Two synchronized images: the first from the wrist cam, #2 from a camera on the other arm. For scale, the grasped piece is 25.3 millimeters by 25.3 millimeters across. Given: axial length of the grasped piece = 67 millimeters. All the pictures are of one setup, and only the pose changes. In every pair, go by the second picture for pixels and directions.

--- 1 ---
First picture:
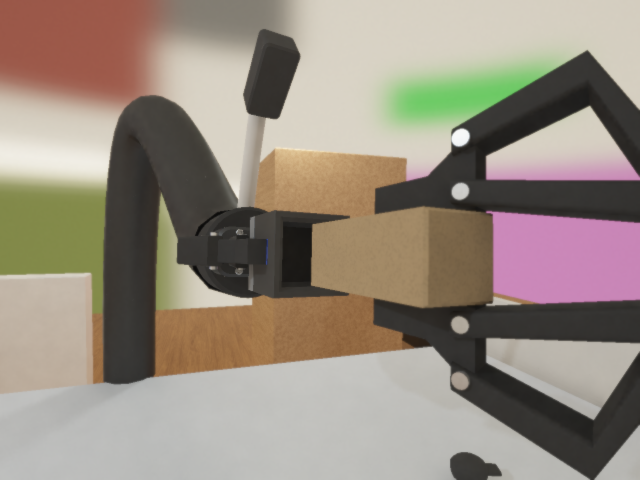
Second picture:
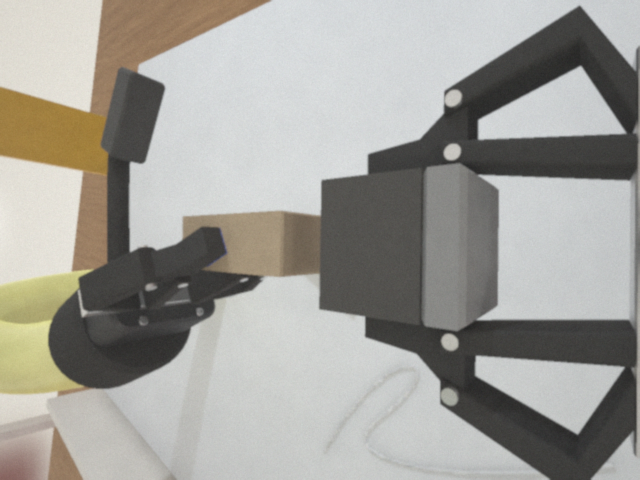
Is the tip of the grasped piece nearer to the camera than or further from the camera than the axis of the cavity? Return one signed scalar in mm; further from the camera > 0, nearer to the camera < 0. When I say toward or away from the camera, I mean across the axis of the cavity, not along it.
0.0

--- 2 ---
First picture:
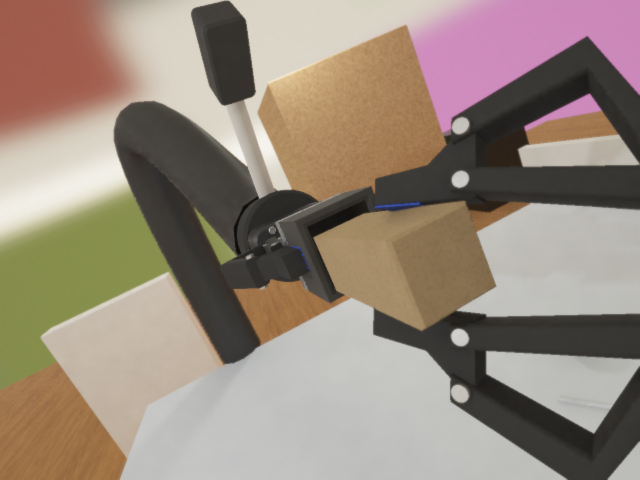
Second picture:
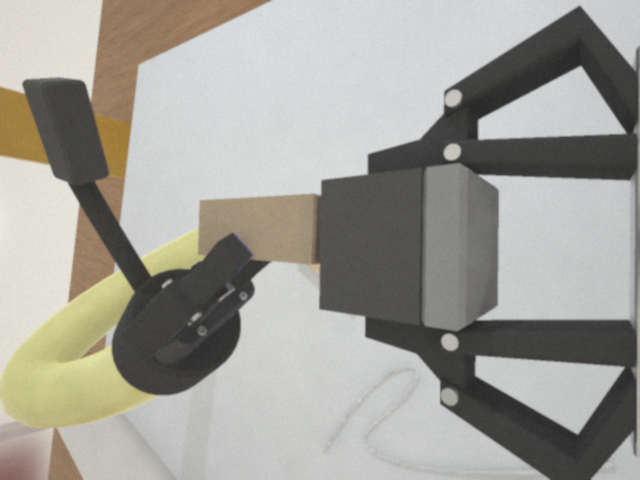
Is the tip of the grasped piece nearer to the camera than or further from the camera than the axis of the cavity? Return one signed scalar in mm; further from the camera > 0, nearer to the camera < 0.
0.9

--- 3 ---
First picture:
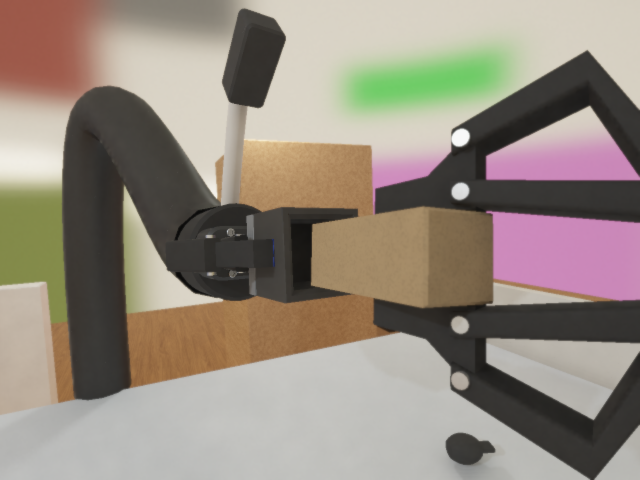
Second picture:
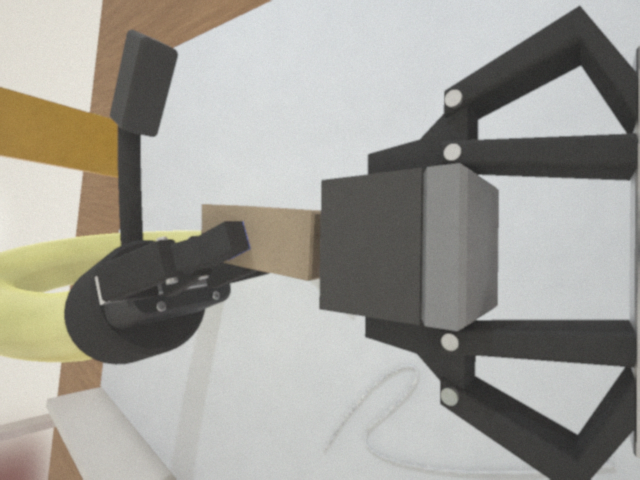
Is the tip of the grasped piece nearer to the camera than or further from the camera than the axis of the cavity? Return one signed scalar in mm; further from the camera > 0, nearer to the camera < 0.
1.1

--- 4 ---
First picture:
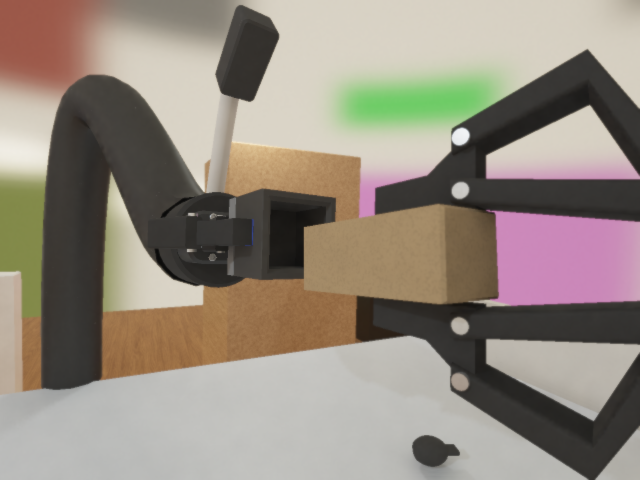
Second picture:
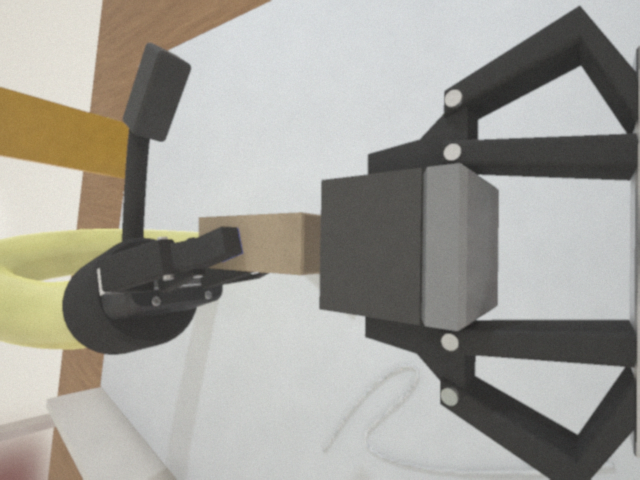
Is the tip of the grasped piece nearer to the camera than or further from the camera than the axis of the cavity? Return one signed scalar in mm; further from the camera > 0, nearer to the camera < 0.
10.5
